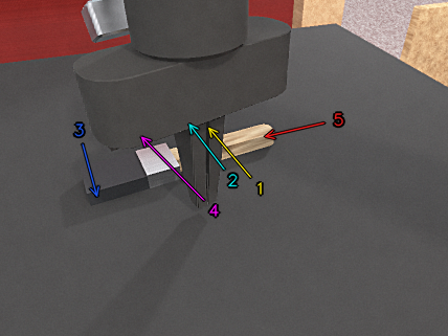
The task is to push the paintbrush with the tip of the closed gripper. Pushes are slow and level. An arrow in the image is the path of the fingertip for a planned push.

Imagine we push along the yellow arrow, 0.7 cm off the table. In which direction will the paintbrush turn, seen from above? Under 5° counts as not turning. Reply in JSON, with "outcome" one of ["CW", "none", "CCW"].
{"outcome": "CCW"}
